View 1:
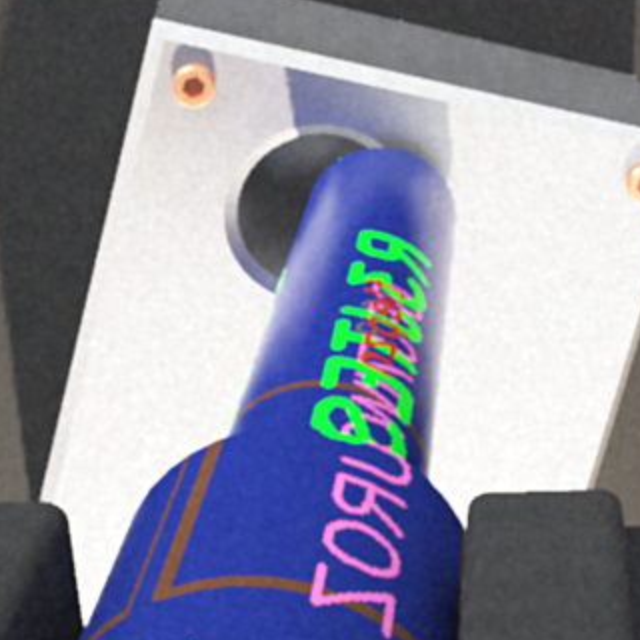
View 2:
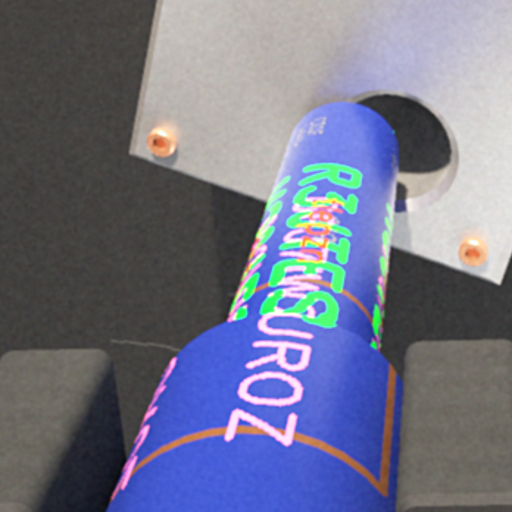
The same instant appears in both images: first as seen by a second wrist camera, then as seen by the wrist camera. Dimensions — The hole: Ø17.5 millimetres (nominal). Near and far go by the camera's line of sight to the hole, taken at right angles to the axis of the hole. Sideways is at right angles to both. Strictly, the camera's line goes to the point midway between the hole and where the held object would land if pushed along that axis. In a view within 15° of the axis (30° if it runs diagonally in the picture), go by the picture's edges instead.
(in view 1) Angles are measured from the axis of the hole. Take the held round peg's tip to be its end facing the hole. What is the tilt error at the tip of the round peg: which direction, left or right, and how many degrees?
Right, 11°

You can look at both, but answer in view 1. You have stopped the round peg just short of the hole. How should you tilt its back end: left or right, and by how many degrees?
Right, 11°

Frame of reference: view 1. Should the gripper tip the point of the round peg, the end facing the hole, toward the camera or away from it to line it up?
Away from it

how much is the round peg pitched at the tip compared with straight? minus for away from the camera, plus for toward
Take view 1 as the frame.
+2°

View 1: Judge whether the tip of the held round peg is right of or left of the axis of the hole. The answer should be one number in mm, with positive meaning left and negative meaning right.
-7

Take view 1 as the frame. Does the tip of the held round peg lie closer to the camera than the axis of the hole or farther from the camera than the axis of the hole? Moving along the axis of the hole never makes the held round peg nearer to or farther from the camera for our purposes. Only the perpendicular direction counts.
farther
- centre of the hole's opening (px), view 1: (319, 215)
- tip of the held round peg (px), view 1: (382, 217)
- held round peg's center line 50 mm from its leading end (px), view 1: (316, 508)
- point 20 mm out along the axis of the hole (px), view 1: (327, 290)
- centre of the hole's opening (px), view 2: (390, 152)
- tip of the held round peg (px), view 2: (344, 153)
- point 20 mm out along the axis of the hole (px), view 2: (355, 227)
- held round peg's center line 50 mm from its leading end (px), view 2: (295, 371)
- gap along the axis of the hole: 2 mm
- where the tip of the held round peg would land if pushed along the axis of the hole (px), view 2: (347, 147)
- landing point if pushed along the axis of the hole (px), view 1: (381, 212)
